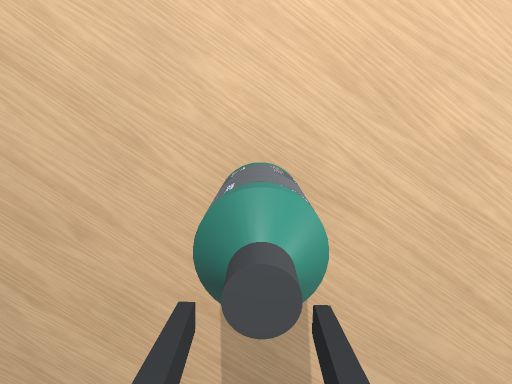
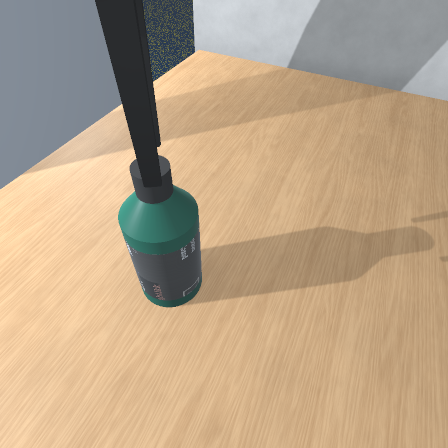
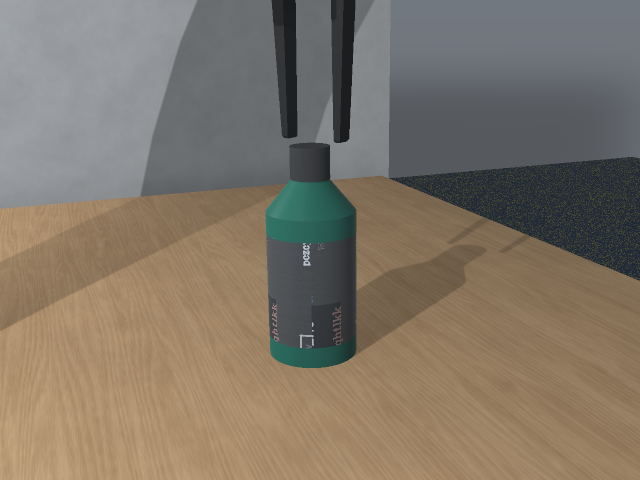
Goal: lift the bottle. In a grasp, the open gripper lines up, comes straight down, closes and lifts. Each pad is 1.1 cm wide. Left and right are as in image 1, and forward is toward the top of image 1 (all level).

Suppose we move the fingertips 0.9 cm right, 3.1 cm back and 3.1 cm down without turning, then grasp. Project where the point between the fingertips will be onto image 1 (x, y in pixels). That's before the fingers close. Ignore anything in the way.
(276, 344)

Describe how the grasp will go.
The fingers miss it, and close on air.

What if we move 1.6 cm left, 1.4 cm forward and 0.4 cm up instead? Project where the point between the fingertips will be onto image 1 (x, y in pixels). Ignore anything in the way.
(202, 280)
